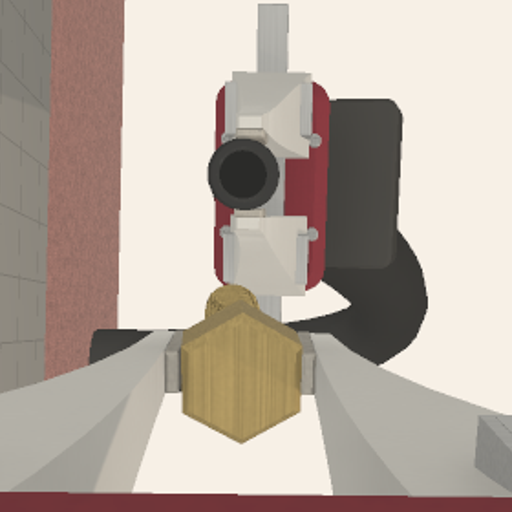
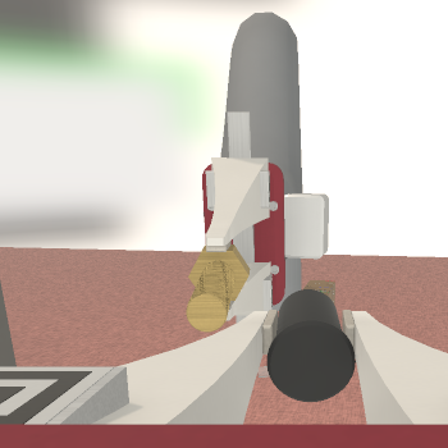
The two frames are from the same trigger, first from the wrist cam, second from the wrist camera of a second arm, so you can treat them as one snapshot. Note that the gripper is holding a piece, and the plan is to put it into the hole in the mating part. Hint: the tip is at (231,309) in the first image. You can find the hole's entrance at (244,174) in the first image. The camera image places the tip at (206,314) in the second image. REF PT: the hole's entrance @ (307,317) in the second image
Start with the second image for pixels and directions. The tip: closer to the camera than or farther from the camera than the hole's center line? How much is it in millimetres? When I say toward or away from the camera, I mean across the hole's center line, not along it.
10 mm farther

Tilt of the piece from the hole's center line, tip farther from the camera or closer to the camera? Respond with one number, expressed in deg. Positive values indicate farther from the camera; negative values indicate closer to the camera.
1
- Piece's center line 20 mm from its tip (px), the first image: (235,333)
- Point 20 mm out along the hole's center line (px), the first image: (246,174)
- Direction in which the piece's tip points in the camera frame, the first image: [-0.09, -0.25, 0.96]
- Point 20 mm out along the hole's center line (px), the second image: (306,295)
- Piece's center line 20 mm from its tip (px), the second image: (213,292)
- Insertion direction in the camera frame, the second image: [0.05, 0.31, -0.95]
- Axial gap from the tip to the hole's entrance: 12 mm
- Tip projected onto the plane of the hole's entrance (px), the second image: (199,327)
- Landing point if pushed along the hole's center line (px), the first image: (231,300)

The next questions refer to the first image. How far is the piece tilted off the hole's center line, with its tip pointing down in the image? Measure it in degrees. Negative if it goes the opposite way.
-3

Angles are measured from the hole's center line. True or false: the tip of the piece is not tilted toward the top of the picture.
False
